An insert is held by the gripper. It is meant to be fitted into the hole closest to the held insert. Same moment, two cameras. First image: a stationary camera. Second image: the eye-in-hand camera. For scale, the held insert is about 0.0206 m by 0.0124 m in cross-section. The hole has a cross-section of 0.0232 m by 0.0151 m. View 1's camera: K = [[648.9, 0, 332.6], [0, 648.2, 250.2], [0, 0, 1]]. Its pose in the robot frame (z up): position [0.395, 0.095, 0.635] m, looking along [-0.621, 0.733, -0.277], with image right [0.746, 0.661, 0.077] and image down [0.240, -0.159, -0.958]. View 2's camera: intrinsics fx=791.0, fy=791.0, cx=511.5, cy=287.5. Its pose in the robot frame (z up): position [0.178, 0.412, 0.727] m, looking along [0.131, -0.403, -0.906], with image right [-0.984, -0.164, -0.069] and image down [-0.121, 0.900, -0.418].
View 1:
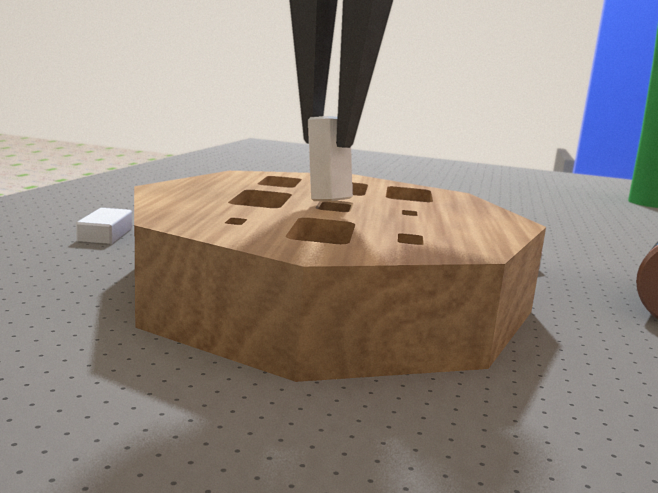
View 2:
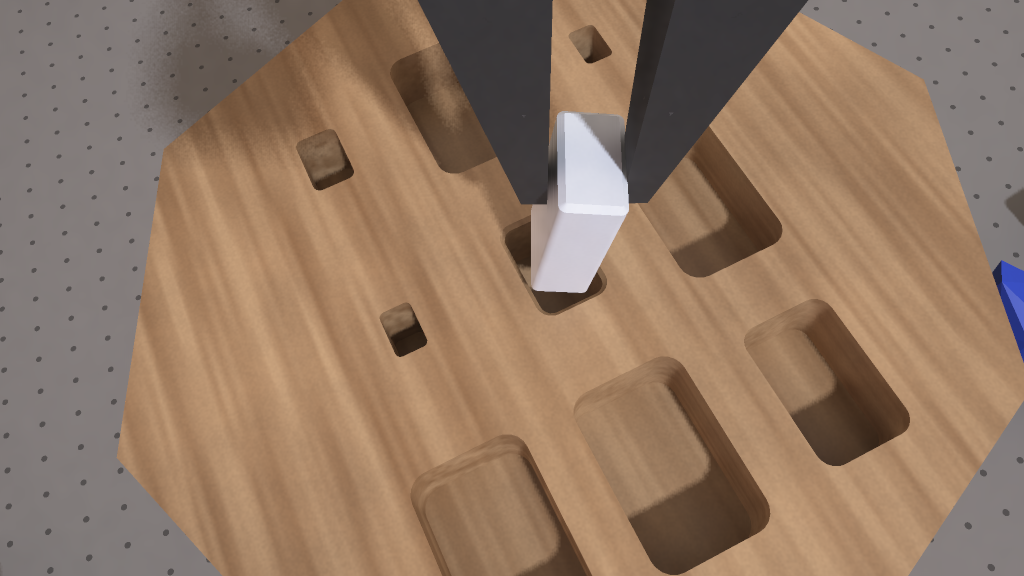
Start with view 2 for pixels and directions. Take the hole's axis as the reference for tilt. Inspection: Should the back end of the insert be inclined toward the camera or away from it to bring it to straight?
The back end should be inclined 4° away from the camera.
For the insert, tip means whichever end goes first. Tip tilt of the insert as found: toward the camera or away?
As found, the tip is tilted 4° away from the camera.
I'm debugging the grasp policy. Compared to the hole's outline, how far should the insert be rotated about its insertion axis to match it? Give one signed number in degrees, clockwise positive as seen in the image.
-26°
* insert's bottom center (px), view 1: [332, 199]
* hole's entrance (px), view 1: [334, 205]
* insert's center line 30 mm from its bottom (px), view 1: [330, 138]
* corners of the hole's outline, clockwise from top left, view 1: [322, 199], [352, 202], [348, 212], [316, 208]
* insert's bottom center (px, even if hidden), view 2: [558, 250]
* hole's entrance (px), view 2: [552, 259]
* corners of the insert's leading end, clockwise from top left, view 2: [535, 212], [579, 215], [581, 289], [535, 287]
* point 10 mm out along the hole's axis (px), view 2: [551, 238]
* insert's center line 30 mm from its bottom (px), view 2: [583, 185]
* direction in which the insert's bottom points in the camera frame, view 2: [-0.10, 0.36, 0.93]
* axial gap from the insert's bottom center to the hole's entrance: 2.7 mm
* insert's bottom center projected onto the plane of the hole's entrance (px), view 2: [558, 256]
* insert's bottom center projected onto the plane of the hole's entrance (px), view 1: [331, 205]
